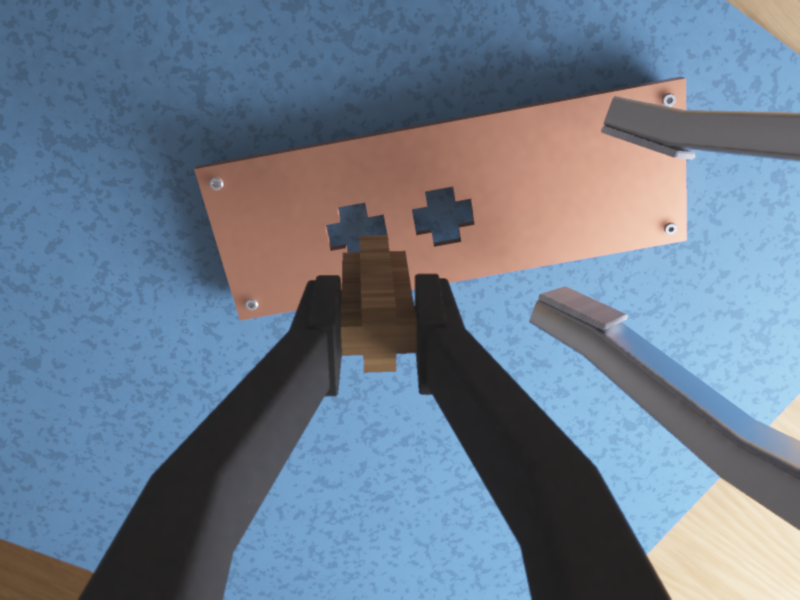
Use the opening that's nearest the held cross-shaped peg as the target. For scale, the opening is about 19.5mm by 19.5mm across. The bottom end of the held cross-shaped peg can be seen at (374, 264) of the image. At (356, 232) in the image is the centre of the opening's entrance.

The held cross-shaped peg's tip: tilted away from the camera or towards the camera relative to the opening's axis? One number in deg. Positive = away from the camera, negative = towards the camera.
-1
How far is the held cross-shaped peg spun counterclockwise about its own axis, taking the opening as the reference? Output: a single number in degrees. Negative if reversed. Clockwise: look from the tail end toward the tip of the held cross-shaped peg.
-9
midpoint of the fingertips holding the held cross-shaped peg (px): (378, 307)
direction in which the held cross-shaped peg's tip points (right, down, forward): [-0.06, -0.46, 0.89]
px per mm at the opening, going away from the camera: 2.9
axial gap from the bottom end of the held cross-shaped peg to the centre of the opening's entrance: 27 mm
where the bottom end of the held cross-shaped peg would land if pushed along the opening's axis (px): (372, 230)
